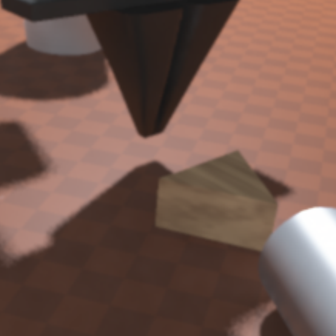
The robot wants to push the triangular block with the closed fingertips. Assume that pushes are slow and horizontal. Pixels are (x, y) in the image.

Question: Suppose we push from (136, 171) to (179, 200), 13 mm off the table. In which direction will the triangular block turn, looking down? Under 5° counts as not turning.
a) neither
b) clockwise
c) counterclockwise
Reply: c
